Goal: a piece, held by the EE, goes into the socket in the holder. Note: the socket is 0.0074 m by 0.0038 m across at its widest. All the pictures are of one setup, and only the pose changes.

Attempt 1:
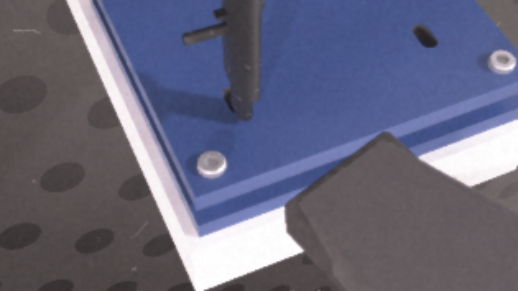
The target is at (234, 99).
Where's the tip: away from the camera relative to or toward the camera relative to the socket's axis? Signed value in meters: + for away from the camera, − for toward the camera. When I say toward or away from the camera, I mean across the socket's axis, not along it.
-0.0038
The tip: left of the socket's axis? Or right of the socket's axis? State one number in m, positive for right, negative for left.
0.0014
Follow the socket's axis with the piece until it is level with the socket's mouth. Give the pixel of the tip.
(241, 114)
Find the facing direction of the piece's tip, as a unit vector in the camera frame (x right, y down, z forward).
[0.01, 0.59, 0.81]
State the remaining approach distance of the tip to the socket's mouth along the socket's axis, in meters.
0.0015 m

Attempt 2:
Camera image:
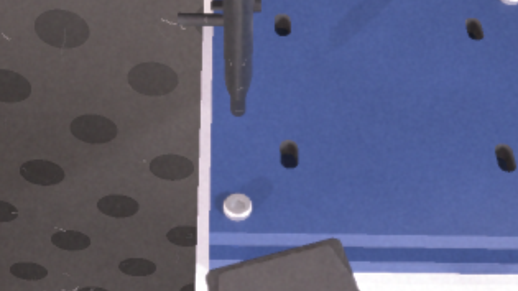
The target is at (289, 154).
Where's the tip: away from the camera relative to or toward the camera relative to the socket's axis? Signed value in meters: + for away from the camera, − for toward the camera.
0.0054
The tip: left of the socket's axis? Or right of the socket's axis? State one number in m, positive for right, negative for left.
-0.0112
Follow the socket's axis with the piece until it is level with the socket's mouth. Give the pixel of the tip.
(237, 128)
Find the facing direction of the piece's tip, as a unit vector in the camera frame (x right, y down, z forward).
[0.00, 0.57, 0.82]
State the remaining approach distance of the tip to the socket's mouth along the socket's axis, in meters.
0.0079 m

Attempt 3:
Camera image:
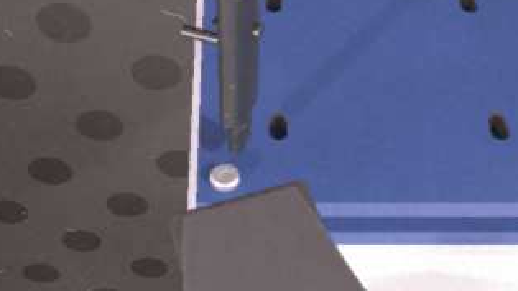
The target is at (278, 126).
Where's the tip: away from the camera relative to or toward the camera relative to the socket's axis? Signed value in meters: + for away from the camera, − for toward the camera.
-0.0074
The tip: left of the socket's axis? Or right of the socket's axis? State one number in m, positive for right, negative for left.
-0.0076
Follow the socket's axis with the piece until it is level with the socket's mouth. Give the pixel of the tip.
(239, 153)
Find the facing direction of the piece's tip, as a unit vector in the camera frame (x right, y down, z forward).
[0.00, 0.69, 0.72]
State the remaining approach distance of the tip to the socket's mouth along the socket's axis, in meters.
0.0034 m

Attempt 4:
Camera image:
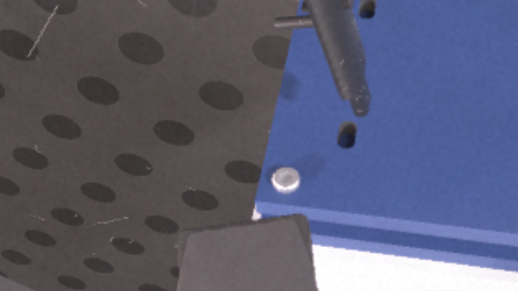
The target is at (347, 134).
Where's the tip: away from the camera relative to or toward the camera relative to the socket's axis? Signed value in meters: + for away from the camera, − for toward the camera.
-0.0019
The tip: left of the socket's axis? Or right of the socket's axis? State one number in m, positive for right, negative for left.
0.0029
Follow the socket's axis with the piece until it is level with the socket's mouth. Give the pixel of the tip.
(360, 142)
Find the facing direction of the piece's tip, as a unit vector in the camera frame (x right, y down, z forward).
[0.32, 0.57, 0.76]
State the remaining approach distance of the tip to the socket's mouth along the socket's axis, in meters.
0.0126 m

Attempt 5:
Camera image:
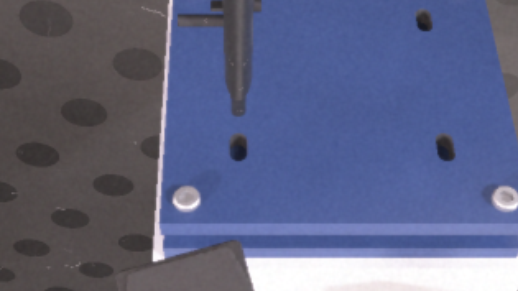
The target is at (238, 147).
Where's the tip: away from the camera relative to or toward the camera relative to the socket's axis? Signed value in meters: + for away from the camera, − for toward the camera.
0.0000
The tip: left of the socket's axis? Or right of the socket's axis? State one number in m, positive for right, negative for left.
0.0000
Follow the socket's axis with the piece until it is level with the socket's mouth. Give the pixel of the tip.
(238, 147)
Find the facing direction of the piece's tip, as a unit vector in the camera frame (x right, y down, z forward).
[0.00, 0.57, 0.82]
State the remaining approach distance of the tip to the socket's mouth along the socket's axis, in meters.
0.0150 m

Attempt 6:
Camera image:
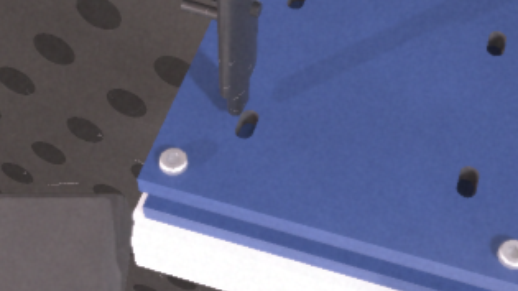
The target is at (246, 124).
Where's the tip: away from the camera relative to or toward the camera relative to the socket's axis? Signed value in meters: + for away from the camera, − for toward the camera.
0.0032
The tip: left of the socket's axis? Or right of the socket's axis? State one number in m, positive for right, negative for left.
-0.0017
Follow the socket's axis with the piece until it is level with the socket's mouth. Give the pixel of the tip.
(238, 111)
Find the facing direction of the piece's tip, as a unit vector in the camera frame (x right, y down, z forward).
[0.00, 0.57, 0.82]
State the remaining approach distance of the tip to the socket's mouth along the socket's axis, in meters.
0.0024 m

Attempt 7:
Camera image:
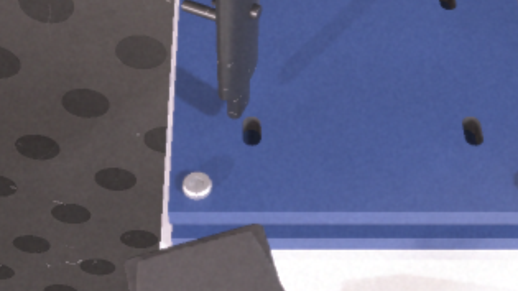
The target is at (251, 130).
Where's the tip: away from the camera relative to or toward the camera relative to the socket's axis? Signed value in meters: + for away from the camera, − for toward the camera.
0.0032
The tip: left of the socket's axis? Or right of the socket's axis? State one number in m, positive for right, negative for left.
-0.0028
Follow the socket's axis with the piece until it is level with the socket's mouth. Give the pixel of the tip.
(238, 118)
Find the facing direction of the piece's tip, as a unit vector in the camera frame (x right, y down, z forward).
[0.00, 0.58, 0.82]
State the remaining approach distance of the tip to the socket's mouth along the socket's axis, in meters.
0.0036 m

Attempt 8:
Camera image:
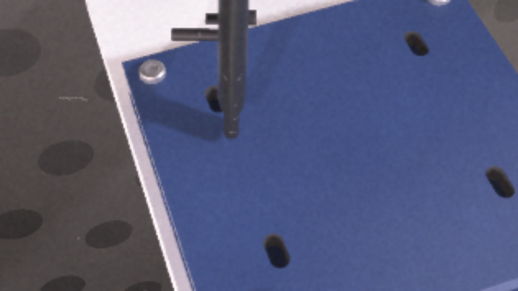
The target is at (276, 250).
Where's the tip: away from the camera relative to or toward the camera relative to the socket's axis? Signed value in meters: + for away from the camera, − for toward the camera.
0.0269
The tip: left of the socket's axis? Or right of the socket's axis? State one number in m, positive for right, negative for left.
-0.0073
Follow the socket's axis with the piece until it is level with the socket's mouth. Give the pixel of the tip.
(231, 133)
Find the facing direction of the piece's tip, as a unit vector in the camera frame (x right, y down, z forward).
[-0.02, 0.64, 0.77]
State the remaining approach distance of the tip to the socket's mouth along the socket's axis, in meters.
0.0022 m
